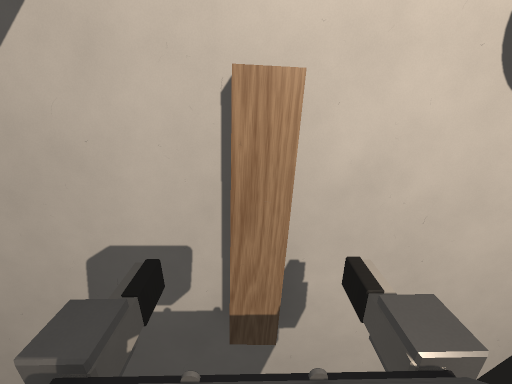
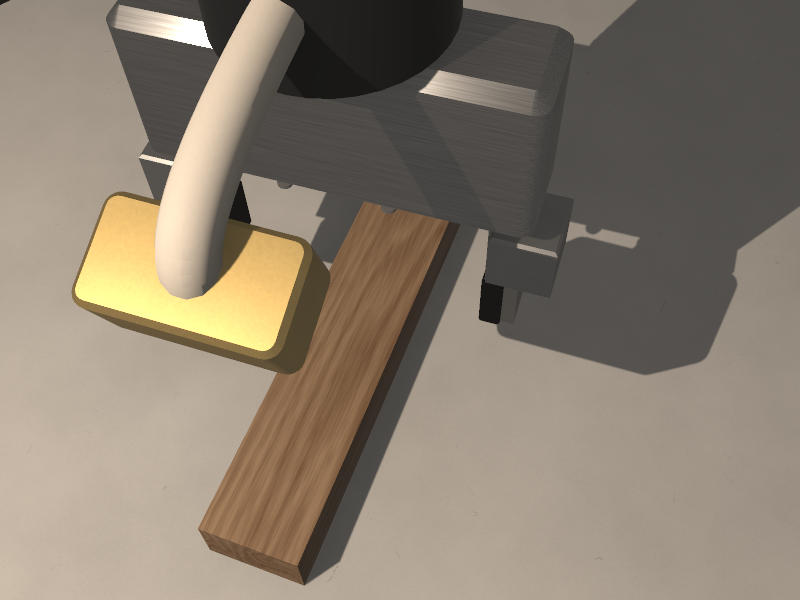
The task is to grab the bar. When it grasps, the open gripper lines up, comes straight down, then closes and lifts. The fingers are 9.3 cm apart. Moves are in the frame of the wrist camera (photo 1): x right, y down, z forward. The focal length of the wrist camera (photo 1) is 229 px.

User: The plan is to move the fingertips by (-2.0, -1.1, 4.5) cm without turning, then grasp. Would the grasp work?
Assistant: Yes.

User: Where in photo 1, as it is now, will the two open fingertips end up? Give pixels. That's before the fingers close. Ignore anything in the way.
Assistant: (161, 234) and (291, 233)
